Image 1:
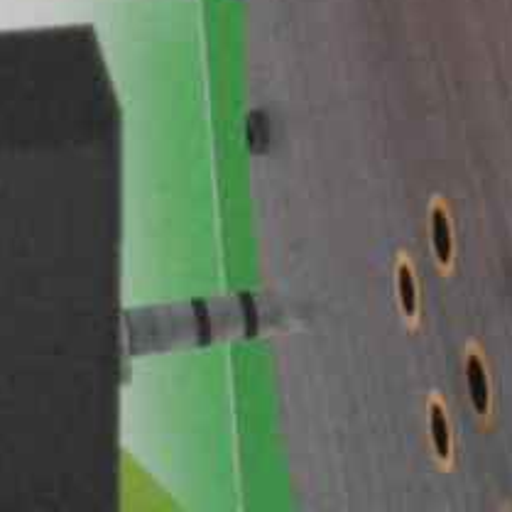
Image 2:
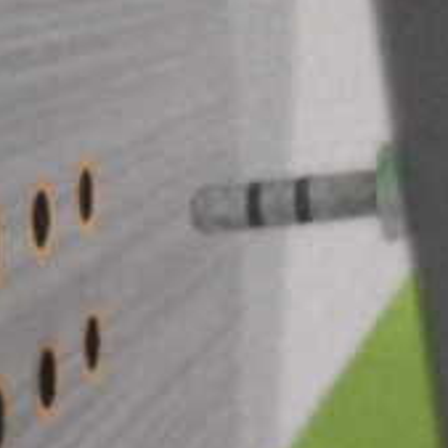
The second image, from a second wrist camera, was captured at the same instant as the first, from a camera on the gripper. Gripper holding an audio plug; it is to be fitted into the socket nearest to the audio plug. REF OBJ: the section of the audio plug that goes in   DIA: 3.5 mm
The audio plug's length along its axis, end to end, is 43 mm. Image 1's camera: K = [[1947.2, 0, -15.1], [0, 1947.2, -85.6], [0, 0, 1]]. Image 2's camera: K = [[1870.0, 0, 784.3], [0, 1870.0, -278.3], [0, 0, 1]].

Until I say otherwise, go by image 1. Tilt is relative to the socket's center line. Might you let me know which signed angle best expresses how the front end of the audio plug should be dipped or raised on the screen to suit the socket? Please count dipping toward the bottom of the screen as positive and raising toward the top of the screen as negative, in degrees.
+3°
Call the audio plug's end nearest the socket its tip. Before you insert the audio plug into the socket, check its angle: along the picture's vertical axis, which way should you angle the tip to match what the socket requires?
Down
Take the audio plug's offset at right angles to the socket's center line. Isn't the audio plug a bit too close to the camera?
Yes
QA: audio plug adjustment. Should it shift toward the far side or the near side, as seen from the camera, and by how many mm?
Far side, 2.0 mm
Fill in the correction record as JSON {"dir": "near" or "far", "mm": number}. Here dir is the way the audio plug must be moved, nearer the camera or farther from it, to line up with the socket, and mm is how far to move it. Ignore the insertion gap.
{"dir": "far", "mm": 2.0}
